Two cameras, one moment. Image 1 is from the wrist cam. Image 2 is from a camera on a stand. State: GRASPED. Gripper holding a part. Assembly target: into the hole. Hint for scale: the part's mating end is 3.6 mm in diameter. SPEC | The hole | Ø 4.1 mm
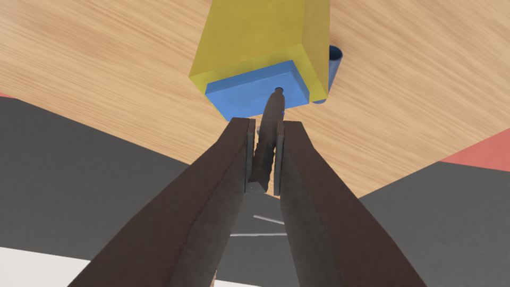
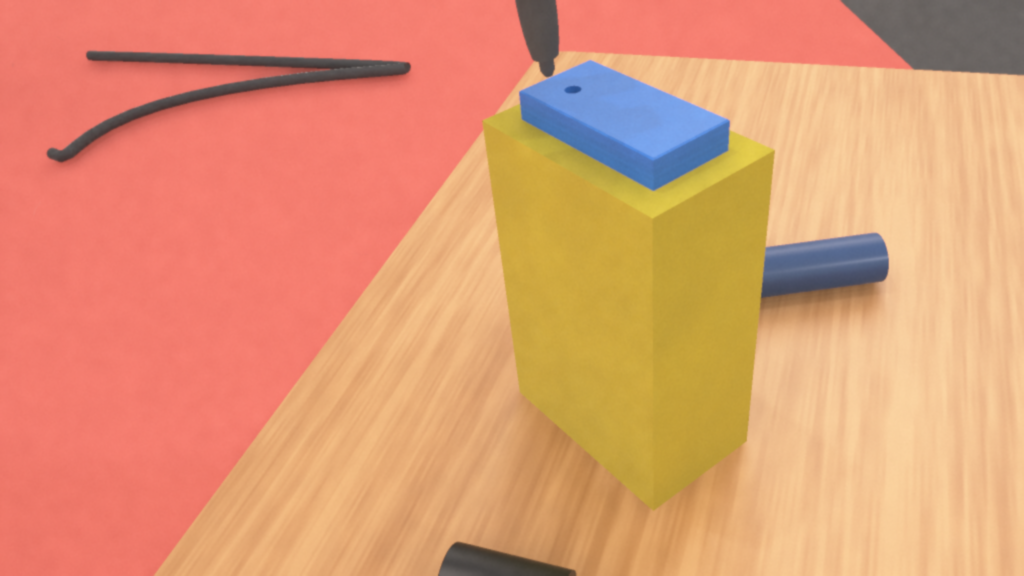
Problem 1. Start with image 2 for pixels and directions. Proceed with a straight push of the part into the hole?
No. Swing the part's back end 5 deg right and 5 deg farther from the camera, pivoting on its tip. Shift the part 5.5 mm right and 0.8 mm farther from the camera. Then slide it straight in.
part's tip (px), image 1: (279, 89)
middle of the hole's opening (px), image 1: (279, 90)
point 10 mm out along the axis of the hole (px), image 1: (277, 106)
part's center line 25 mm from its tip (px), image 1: (270, 130)
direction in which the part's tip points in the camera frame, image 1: [0.19, -0.75, 0.63]
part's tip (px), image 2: (548, 75)
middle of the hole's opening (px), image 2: (572, 89)
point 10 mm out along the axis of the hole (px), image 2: (570, 50)
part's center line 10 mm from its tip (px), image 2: (541, 36)
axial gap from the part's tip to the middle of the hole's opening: 4.7 mm
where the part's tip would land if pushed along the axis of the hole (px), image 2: (550, 93)
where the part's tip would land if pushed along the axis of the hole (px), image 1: (280, 81)

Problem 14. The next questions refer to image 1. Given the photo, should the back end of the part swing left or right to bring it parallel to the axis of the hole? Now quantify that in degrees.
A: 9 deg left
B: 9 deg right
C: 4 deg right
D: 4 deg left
C

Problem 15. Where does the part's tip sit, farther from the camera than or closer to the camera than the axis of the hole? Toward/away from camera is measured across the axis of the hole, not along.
closer

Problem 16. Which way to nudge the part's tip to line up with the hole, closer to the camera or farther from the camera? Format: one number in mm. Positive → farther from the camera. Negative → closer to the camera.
5.5
